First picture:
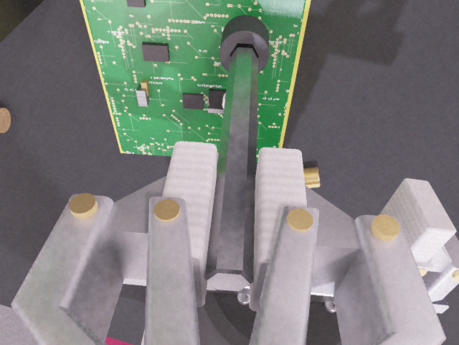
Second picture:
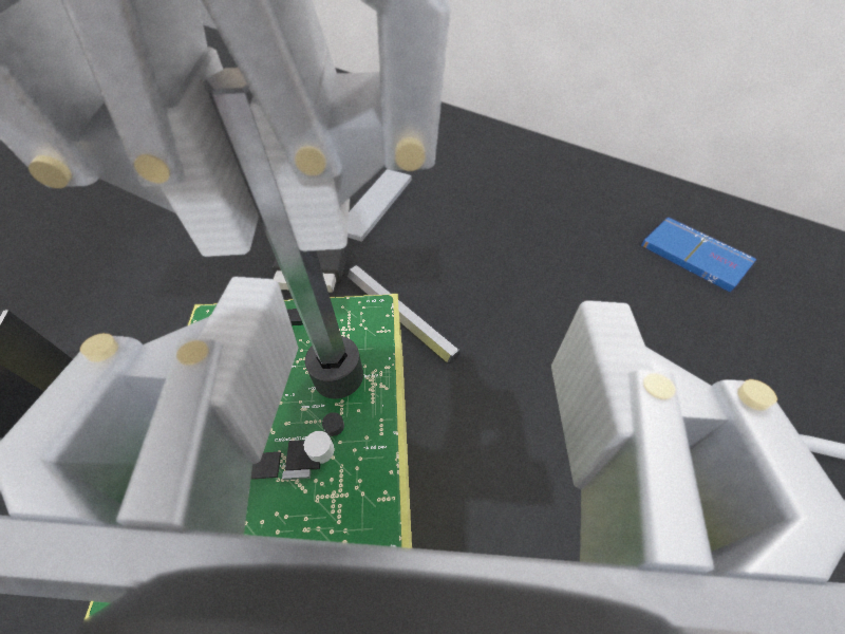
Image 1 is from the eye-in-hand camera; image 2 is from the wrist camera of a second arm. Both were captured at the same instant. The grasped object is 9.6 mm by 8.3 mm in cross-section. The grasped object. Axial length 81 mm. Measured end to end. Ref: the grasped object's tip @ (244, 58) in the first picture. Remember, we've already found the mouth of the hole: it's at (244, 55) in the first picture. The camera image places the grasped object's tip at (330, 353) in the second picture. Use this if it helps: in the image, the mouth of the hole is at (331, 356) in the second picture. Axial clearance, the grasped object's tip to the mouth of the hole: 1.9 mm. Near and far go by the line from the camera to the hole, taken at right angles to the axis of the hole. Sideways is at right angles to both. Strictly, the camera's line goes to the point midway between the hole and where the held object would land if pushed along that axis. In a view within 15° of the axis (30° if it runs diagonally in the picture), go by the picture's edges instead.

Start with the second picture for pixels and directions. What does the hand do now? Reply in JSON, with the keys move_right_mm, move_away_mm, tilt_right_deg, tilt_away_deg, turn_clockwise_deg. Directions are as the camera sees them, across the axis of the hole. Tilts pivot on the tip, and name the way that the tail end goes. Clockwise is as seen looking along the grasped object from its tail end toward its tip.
{"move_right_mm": -0.1, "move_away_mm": -0.1, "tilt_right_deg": 0, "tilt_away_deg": 1, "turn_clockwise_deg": 0}
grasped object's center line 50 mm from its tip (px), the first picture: (236, 164)
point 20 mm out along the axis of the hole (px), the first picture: (242, 89)
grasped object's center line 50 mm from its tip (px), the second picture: (287, 230)
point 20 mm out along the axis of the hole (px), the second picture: (318, 318)
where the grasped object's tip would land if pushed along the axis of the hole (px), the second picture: (332, 356)
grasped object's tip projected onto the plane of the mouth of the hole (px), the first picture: (244, 55)
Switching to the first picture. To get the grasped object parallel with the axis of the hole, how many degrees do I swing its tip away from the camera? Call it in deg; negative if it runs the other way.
0.7
